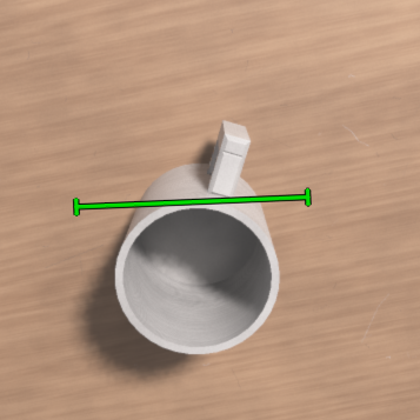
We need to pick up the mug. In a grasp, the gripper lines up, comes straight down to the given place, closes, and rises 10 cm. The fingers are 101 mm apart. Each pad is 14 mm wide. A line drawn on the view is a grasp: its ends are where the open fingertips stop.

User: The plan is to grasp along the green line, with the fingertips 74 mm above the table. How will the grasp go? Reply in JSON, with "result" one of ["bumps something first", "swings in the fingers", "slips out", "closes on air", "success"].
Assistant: {"result": "slips out"}
